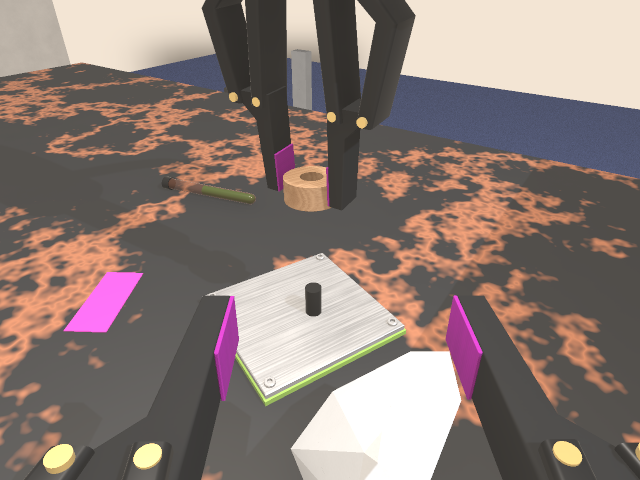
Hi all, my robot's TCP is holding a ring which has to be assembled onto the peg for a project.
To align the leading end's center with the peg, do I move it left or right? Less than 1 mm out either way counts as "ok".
ok
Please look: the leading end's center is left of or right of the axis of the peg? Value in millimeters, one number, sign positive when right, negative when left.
0.0
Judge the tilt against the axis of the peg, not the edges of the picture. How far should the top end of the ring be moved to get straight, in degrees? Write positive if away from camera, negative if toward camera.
-3°
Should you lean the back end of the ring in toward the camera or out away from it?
toward
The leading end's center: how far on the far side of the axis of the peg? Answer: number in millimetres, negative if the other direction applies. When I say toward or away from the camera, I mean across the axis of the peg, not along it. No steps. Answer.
-0.2
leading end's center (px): [312, 199]
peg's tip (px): [313, 287]
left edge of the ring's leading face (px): [284, 199]
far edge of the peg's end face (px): [313, 282]
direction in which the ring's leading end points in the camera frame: [0.01, 0.86, 0.50]
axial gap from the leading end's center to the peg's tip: 62.7 mm
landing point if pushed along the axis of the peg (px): [313, 287]
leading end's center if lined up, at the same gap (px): [312, 199]
